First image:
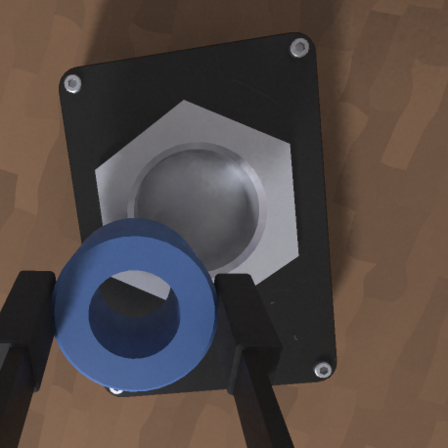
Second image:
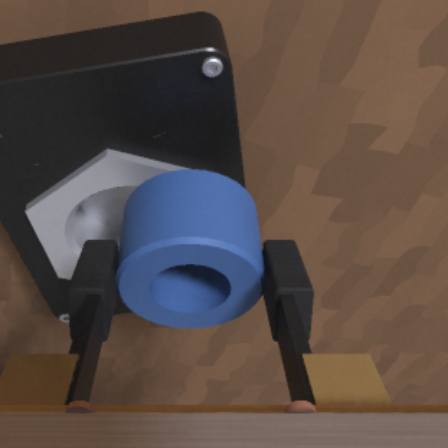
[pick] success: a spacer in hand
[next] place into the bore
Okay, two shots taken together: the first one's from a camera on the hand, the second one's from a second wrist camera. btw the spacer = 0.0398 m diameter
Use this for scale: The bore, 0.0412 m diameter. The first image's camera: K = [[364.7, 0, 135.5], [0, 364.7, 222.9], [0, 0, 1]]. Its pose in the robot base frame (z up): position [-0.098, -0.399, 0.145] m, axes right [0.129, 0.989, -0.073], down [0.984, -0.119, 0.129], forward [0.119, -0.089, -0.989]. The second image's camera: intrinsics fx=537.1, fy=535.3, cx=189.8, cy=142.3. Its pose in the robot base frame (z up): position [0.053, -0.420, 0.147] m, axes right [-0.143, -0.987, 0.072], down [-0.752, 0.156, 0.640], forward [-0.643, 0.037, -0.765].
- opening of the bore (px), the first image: (196, 212)
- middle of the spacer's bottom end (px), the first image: (134, 283)
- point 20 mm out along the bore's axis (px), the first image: (202, 220)
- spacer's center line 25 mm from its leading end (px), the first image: (134, 314)
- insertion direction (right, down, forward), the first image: [0.07, -0.13, 0.99]
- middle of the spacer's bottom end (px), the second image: (190, 218)
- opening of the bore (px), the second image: (132, 233)
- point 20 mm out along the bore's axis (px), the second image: (131, 282)
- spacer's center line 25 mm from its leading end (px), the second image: (190, 288)
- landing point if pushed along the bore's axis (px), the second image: (187, 187)
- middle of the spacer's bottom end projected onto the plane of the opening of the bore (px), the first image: (137, 272)
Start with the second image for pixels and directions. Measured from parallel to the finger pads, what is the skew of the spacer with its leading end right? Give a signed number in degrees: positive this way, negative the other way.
0
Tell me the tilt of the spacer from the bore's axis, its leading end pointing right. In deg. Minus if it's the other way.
4
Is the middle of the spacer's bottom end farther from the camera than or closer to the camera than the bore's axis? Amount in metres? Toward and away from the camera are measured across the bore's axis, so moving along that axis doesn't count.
closer, 0.0207 m
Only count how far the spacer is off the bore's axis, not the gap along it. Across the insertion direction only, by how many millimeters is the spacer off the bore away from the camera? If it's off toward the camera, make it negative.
-20.7 mm
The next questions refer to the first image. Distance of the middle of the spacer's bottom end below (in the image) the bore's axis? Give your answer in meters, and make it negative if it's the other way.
0.0202
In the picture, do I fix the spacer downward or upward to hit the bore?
Fix it upward in the picture.
